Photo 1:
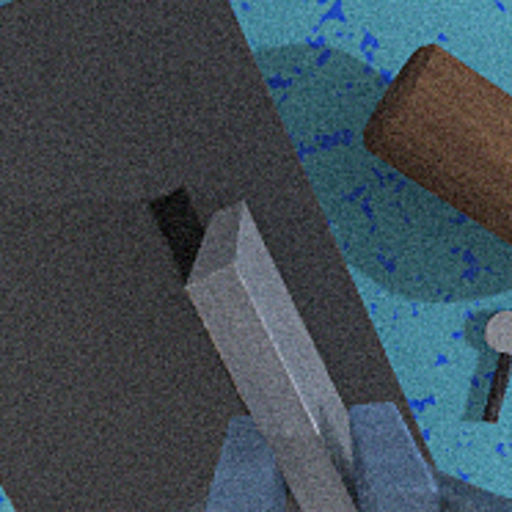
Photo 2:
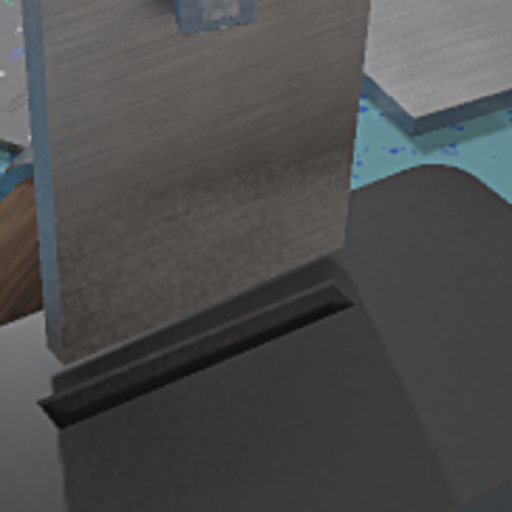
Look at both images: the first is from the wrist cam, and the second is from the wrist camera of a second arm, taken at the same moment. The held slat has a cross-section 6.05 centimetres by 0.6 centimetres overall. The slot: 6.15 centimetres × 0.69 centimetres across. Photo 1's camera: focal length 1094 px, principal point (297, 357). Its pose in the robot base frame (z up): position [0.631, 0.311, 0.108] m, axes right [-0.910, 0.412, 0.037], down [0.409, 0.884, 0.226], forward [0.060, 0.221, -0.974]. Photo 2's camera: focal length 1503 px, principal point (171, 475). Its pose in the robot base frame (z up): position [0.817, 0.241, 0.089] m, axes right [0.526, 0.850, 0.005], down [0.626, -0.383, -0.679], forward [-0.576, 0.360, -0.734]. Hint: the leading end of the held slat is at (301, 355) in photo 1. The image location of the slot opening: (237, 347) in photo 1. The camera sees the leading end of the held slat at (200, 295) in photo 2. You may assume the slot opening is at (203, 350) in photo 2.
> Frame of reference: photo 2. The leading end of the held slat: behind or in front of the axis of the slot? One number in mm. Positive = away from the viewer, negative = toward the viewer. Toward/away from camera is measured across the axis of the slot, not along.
12
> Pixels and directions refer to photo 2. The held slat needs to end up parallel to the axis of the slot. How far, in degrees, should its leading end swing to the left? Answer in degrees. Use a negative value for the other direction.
0
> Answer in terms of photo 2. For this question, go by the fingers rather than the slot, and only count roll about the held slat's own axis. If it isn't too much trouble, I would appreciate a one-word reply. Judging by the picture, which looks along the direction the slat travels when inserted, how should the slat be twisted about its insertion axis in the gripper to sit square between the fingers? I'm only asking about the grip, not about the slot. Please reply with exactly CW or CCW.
CW
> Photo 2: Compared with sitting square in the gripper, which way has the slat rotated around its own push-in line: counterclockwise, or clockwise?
It has rotated counterclockwise, by 20 degrees.
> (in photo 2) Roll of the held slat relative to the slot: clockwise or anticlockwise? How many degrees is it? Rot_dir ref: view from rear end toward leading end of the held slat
Anticlockwise, 1 deg
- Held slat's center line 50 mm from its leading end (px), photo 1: (315, 434)
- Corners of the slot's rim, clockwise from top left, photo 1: (148, 203), (182, 187), (321, 481), (289, 495)
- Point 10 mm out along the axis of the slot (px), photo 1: (236, 359)
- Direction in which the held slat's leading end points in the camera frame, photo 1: [-0.04, -0.23, 0.97]
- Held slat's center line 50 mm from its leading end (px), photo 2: (206, 50)
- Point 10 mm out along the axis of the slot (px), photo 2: (204, 307)
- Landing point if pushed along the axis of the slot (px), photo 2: (200, 306)
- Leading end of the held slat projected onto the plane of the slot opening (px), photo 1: (300, 352)
